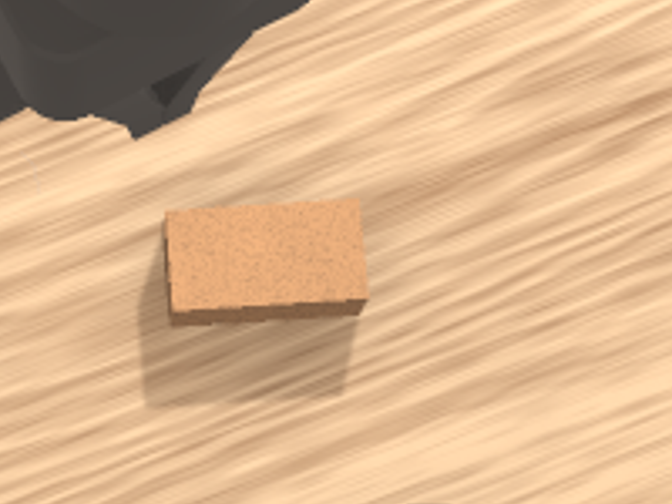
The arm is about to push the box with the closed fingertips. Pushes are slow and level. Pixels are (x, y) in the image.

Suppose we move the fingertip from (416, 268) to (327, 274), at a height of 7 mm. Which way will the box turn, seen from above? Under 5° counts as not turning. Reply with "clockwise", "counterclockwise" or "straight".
straight
